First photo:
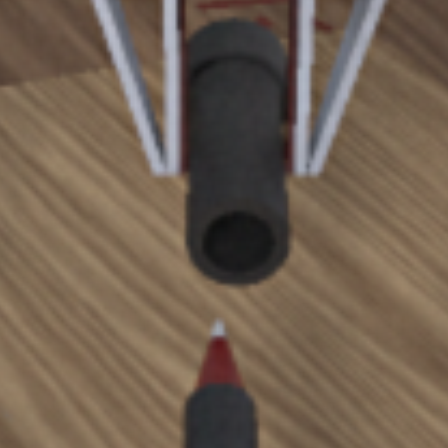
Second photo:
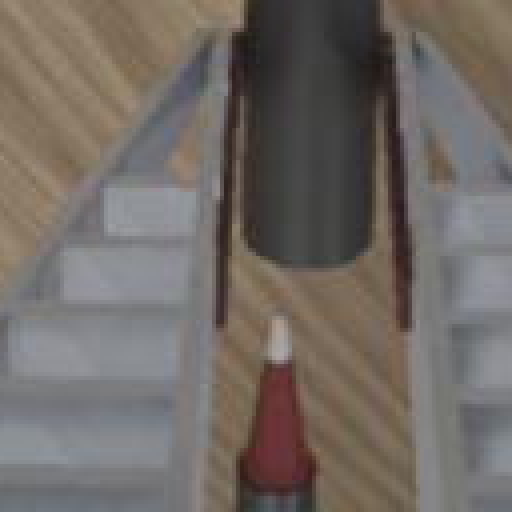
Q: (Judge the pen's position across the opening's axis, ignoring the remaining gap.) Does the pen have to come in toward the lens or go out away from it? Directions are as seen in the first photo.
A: in
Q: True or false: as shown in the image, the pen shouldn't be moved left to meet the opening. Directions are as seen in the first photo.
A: True
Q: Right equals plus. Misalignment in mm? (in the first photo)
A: -2.7 mm
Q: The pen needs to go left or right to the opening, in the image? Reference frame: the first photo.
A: Right
